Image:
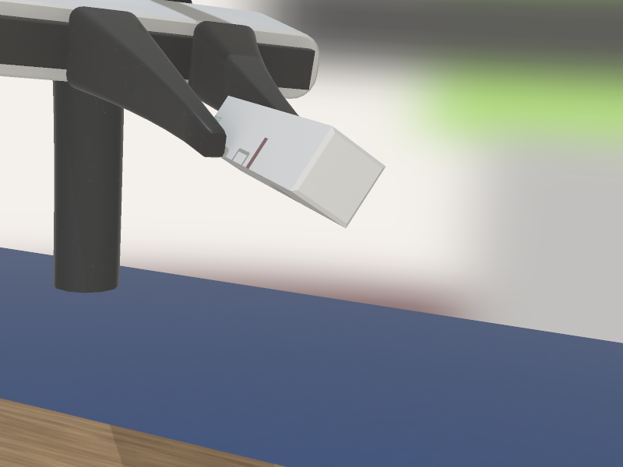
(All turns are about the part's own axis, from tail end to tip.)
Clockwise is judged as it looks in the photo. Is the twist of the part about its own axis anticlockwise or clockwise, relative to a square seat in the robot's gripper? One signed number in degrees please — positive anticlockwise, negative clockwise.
-30

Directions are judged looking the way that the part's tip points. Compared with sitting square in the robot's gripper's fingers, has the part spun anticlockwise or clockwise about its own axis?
Anticlockwise

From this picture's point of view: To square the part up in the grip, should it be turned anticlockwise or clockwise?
Anticlockwise

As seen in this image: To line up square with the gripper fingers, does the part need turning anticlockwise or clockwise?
Anticlockwise
